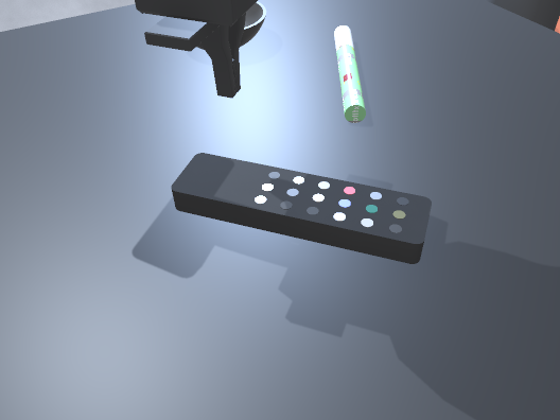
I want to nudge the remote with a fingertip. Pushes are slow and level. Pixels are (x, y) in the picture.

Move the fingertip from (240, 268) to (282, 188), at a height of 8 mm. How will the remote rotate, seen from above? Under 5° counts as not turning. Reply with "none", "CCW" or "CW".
CW

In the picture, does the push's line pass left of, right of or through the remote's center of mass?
Left of it

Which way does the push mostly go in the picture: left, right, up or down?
up
